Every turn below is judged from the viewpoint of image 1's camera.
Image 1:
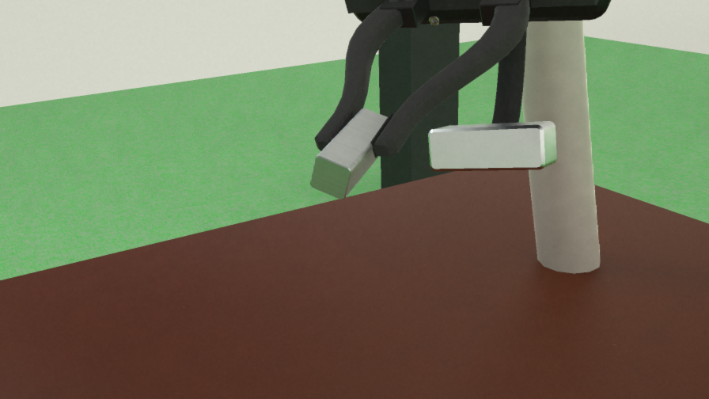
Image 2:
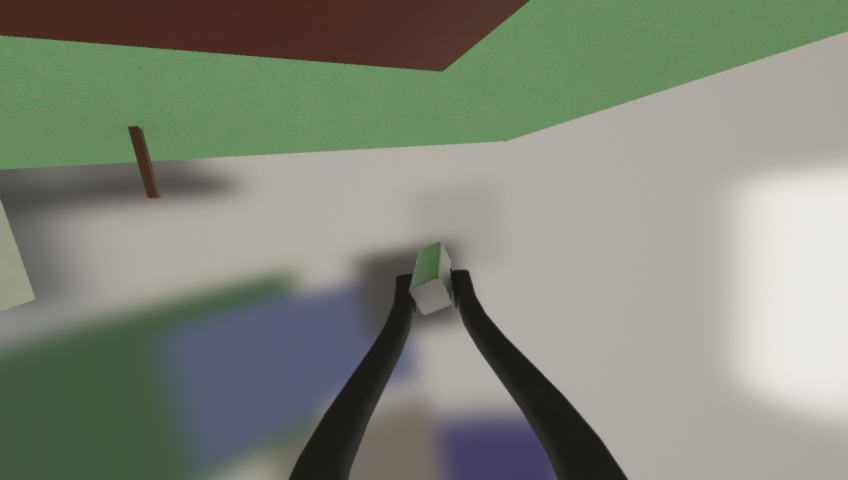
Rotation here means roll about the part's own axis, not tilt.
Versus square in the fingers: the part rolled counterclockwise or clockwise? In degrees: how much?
22 degrees clockwise
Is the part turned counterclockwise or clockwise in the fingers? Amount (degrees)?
22 degrees clockwise
